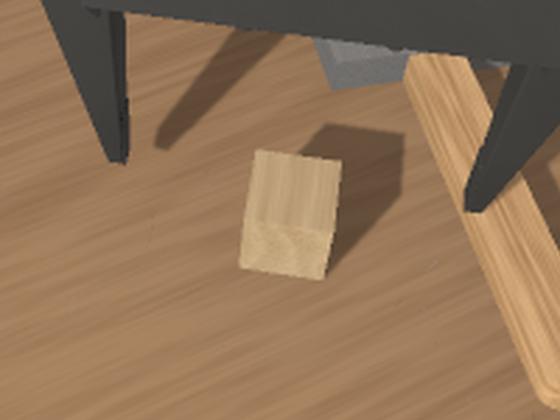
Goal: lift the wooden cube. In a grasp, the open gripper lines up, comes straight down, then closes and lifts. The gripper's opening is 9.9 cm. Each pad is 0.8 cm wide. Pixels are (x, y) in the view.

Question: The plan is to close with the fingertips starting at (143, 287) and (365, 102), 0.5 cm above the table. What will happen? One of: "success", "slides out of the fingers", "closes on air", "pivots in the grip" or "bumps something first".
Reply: slides out of the fingers
